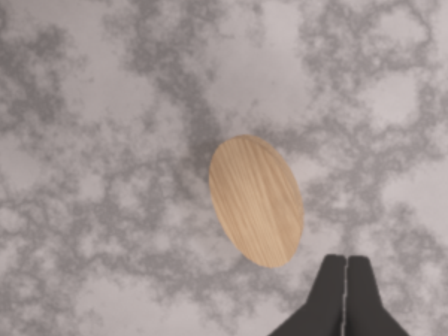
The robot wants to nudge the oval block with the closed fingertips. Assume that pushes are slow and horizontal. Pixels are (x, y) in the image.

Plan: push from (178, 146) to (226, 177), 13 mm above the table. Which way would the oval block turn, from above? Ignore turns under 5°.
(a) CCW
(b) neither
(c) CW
b
